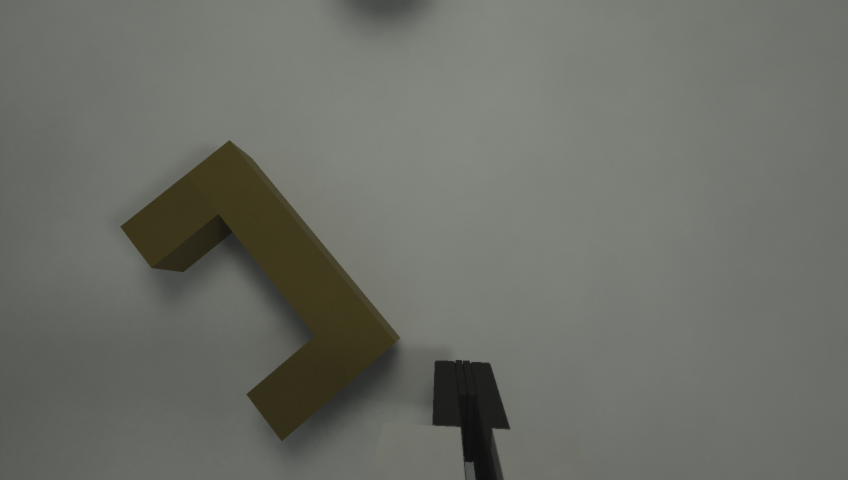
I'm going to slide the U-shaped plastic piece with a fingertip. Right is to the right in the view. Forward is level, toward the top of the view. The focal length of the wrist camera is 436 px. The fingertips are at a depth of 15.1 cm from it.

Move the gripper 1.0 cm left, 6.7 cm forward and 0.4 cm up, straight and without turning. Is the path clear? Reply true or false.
true

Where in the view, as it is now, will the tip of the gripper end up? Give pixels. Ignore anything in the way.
(430, 197)
